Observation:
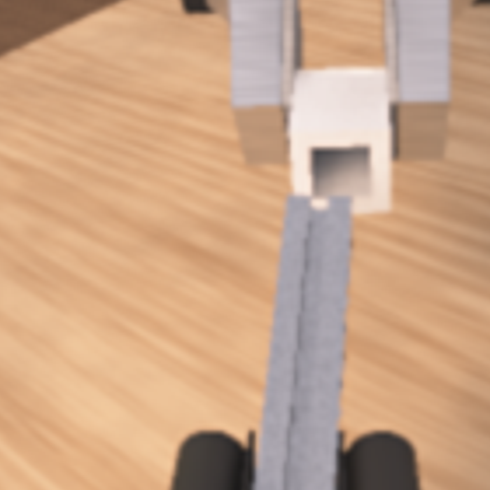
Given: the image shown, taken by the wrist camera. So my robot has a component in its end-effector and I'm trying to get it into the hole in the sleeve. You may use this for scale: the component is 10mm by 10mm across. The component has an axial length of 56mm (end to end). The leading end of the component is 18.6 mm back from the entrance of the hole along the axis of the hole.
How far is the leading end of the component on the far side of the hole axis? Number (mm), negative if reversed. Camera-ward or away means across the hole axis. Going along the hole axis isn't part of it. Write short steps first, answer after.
Leading end at (320, 216), hole at (341, 172)
Gap along the axis ≈ 18.6 mm
Pushed straight in, it lands at (323, 154)
Its miss has a component of 17.8 px closer to the camera
Scale that way ≈ 4.98 px/mm
Offset = 17.8 / 4.98 = 3.6 mm
=> -3.6
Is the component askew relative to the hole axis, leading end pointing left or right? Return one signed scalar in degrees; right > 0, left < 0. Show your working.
Leading end at (320, 216)
30 mm back along its center line: (305, 383)
If it were straight, that would be at (313, 345)
The difference has a component of 7.1 px left
At about 7.39 px/mm, that's 7.1 / 7.39 = 1.0 mm
Its back end leans asin(1.0 / 30) = 2° that way, so its leading end points right
=> 2
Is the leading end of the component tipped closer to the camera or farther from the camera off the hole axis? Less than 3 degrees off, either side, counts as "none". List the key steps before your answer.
If it were straight, the component would be seen about 35° from end-on
It's seen about 51° from end-on
Its back end leans 51 - 35 = 16° farther from the camera, so its leading end points closer to the camera
=> closer
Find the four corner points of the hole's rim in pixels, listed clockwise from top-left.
(308, 147), (371, 145), (372, 197), (312, 199)
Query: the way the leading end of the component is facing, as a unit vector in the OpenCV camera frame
[0.07, -0.75, 0.66]
